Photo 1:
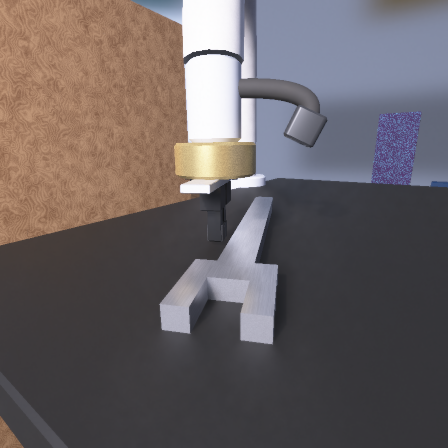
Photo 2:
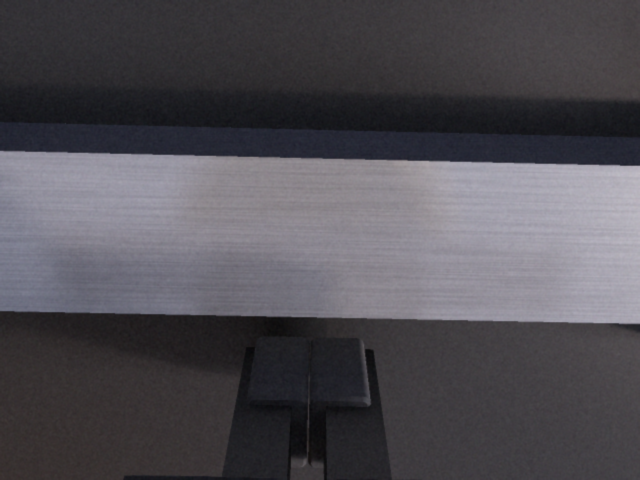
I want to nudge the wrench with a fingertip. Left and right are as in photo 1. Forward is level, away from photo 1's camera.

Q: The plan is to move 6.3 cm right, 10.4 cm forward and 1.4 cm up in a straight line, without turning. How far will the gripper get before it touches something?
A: About 3.1 cm
